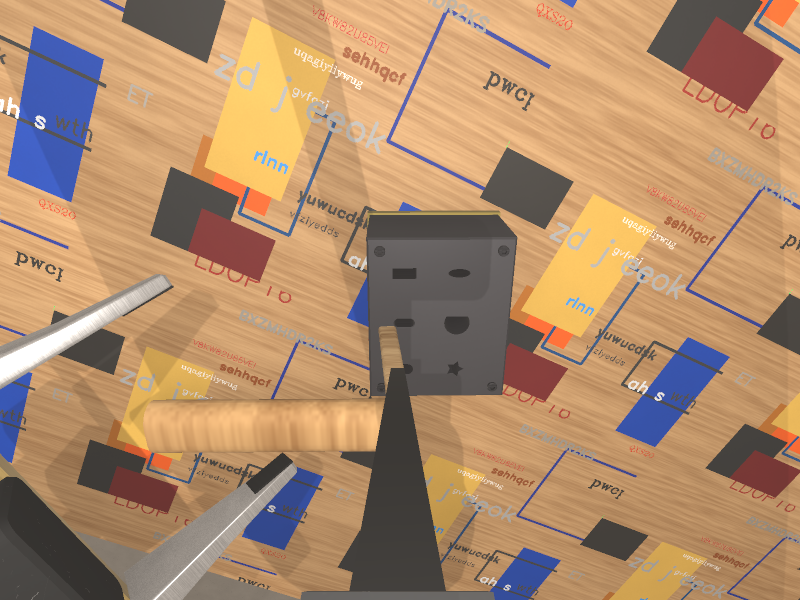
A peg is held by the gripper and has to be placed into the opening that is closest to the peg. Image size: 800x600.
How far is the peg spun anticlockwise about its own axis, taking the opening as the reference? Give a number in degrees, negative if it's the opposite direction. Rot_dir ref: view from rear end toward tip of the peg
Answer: 0
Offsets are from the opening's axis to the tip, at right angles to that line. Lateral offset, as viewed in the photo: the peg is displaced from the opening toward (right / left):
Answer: Left
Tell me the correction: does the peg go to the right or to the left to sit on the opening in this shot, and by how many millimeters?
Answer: To the right, 7 millimeters
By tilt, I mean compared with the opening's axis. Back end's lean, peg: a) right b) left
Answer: a
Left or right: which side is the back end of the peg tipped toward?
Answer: Right
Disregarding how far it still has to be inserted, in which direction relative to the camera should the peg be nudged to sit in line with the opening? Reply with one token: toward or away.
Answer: away
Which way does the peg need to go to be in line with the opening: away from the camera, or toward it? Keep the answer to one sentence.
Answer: It needs to go away from the camera.
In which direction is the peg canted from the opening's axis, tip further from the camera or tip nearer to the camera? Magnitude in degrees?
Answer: Further, 1°
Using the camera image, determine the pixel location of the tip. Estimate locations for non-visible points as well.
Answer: x=387, y=329
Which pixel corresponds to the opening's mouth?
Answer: x=404, y=323
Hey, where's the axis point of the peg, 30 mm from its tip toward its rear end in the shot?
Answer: x=392, y=363
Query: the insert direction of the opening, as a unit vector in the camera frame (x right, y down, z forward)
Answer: [-0.02, -0.39, 0.92]
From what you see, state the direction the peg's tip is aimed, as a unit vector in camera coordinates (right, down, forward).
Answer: [-0.08, -0.37, 0.92]
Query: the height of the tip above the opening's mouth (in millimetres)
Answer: 7 mm
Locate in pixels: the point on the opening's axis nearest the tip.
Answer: x=404, y=330
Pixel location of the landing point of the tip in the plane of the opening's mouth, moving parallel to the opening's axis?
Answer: x=387, y=321
